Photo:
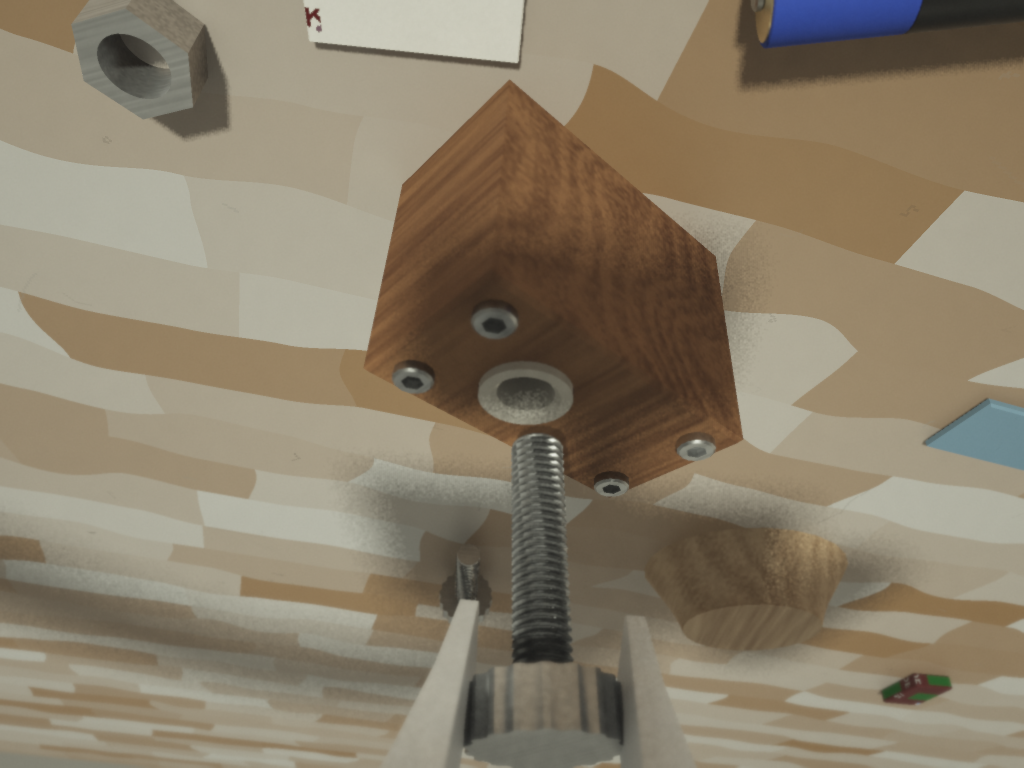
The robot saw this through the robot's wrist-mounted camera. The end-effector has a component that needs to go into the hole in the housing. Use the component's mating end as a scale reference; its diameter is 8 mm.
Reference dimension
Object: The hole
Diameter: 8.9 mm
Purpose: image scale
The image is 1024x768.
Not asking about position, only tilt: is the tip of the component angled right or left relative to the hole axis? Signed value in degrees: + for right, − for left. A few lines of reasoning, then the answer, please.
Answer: Tip at [536, 446]
30 mm back along its center line: [541, 640]
If it were straight, that would be at [529, 643]
The difference has a component of 12.3 px right
At about 7.75 px/mm, that's 12.3 / 7.75 = 1.6 mm
Its tail end leans asin(1.6 / 30) = 3° that way, so its tip points left
Final answer: -3

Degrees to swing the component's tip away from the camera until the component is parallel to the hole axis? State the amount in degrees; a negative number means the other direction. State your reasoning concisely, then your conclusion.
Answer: If it were straight, the component would be seen about 58° from end-on
It's seen about 56° from end-on
Its tail end leans 58 - 56 = 2° toward the camera, so its tip points away from the camera
Final answer: -2

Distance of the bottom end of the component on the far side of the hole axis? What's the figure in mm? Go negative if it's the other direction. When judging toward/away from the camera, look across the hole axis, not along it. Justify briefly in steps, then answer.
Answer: Tip at [536, 446], hole at [525, 398]
Gap along the axis ≈ 4.5 mm
Pushed straight in, it lands at [537, 421]
Its miss has a component of 22.8 px away from the camera
Scale that way ≈ 3.7 px/mm
Offset = 22.8 / 3.7 = 6.2 mm
Final answer: 6.2

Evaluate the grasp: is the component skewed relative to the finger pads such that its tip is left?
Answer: Yes
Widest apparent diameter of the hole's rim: 59 px
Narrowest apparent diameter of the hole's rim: 34 px
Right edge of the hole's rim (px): [554, 399]
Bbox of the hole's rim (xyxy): [496, 380, 554, 414]
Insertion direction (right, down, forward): [0.05, -0.80, 0.59]
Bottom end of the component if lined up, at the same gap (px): [524, 423]
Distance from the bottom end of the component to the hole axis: 6.5 mm
